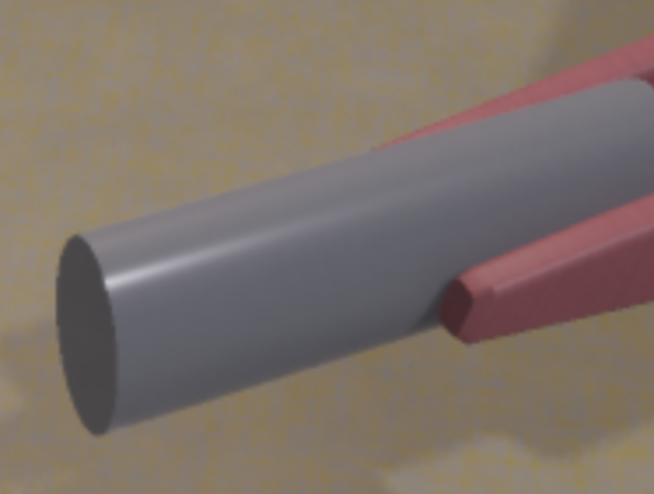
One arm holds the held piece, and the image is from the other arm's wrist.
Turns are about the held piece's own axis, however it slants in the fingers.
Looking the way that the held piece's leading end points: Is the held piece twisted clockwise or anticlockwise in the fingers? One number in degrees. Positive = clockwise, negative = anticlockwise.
15.4
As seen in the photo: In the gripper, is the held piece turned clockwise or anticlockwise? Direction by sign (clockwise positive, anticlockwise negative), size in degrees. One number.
-15.4
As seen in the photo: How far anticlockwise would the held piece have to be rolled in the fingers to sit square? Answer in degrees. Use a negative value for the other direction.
-15.4
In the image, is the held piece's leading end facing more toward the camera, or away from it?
toward
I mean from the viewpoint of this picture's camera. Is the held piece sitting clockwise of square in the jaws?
no
